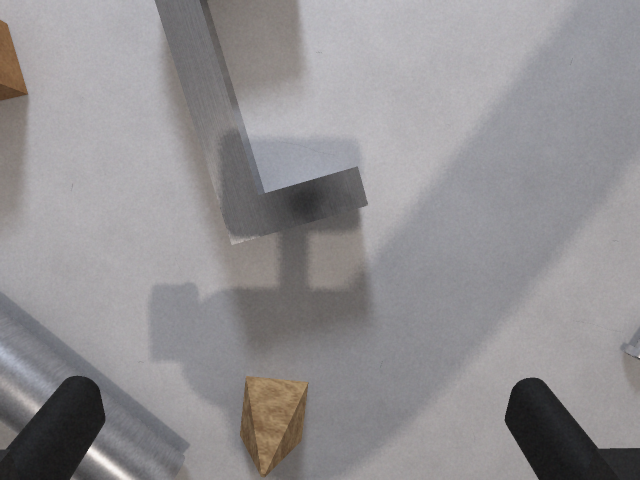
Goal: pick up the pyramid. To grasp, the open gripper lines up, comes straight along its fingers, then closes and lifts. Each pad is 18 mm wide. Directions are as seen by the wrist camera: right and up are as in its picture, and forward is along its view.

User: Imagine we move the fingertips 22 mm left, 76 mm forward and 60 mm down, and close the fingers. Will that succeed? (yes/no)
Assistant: yes

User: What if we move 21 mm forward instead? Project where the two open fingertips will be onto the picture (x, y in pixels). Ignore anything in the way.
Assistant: (143, 371) and (473, 372)

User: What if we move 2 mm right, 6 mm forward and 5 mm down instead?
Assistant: (124, 410) and (502, 410)

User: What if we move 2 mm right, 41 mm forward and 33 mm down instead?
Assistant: (173, 446) and (459, 445)

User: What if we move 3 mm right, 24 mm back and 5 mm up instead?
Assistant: (55, 421) and (572, 421)

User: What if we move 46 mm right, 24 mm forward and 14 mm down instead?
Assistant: (289, 414) and (610, 414)

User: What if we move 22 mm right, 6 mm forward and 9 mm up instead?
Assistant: (199, 357) and (574, 359)
